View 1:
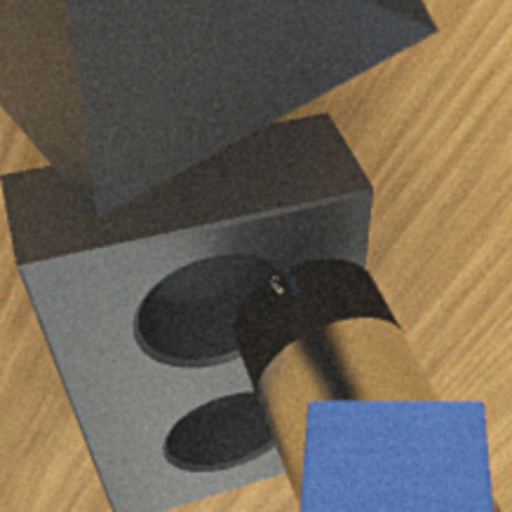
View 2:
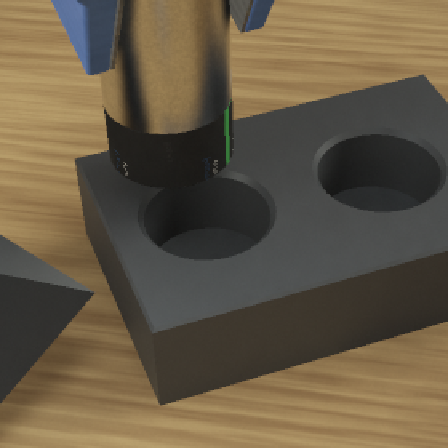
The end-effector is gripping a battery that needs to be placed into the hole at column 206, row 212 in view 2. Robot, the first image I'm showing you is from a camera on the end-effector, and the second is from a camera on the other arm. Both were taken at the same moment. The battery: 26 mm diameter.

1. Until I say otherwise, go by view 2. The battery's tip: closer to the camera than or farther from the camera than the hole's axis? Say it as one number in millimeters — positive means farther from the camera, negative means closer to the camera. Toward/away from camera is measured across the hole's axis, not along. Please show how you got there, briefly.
View 2: tip at [171, 150], hole at [206, 212]
View 1: tip at [305, 312], hole at [216, 315]
Let g be the gap along the axis, d the offset away from view 2's camera, and s the offset to the right in view 2
s ≈ -6.5 mm
In view 2 it looks 13.3 mm out along the axis: 0.76 g + 0.65 d + 0.01 s = 13.3
In view 1 it looks 14.4 mm across the axis (right is positive): 0.9 d - 0.43 s = 14.4
Solving: g = 6.6 mm, d = 12.9 mm
Final answer: +12.9

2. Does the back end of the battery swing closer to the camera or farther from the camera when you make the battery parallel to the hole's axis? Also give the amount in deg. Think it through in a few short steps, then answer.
Tip at [171, 150]
30 mm back along its center line: [161, 21]
If it were straight, that would be at [161, 21]
The difference has a component of 0.2 px farther from the camera
At about 2.86 px/mm, that's 0.2 / 2.86 = 0.1 mm
Its back end leans asin(0.1 / 30) = 0° that way
Final answer: 0°

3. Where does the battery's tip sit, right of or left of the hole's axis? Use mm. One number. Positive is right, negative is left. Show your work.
Tip at [171, 150], hole at [206, 212]
Gap along the axis ≈ 6.6 mm
Pushed straight in, it lands at [173, 175]
Its miss has a component of 30.8 px left
Scale that way ≈ 4.74 px/mm
Offset = 30.8 / 4.74 = 6.5 mm
Final answer: -6.5
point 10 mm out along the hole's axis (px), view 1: [232, 357]
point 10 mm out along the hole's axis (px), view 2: [205, 174]
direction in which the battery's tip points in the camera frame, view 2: [0.03, 0.65, 0.76]
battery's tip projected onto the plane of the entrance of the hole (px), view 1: [293, 286]
